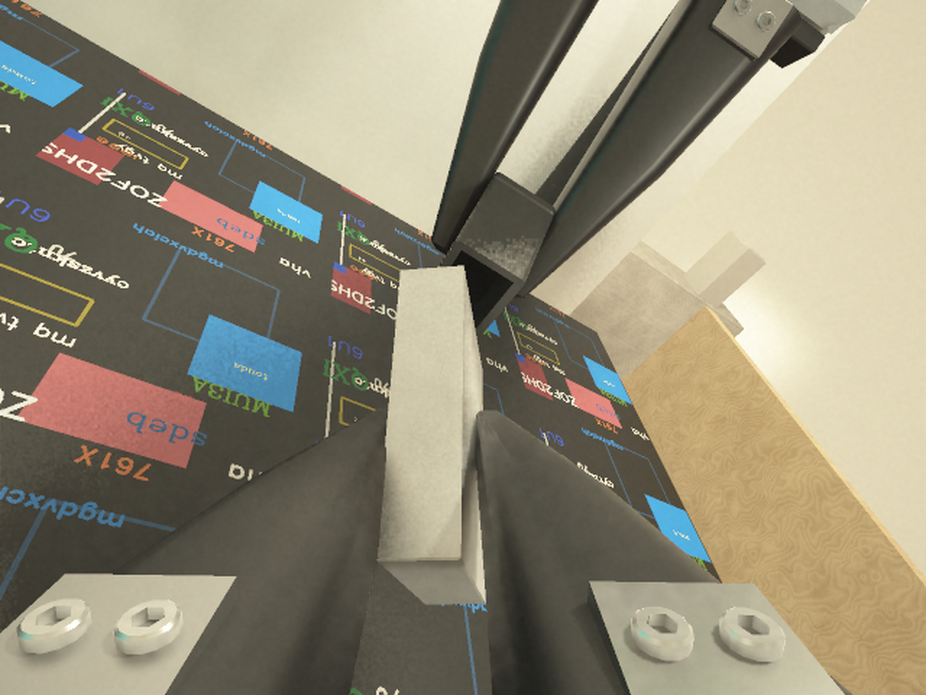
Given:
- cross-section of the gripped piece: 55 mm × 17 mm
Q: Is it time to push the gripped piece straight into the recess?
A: No. Tilt the gripped piece's rear end 21 deg left, pivoting on its leading end. Twist it 30 deg clockwise, as seen from its rear end. Shift the gripped piece 7 mm away from the camera. Then push it straight in.
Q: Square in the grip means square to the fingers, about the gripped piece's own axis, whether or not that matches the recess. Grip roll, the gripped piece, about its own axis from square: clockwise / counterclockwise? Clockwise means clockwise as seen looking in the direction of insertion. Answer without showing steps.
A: Counterclockwise
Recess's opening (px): [450, 317]
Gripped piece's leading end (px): [446, 325]
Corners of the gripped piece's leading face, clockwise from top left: [402, 269], [462, 265], [481, 368], [434, 371]
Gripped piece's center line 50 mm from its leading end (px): [442, 484]
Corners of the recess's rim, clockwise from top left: [461, 250], [513, 282], [442, 369], [400, 345]
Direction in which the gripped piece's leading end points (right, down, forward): [0.01, -0.84, 0.54]
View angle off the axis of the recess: 50 deg
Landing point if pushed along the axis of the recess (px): [457, 305]
